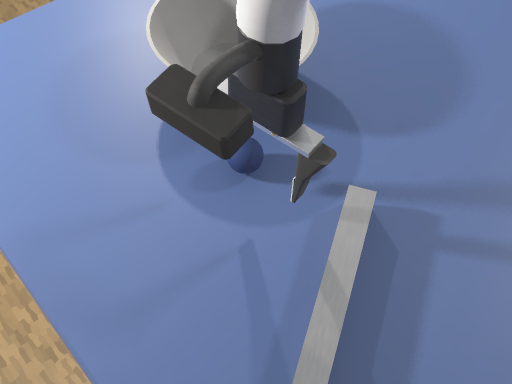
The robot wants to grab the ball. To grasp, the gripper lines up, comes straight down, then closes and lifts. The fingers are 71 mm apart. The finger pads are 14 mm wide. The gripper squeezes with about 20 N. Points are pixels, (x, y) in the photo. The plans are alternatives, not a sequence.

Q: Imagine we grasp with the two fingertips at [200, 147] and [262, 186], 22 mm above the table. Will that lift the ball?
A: No

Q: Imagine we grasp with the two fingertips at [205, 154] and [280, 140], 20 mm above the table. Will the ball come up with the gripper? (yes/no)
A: yes
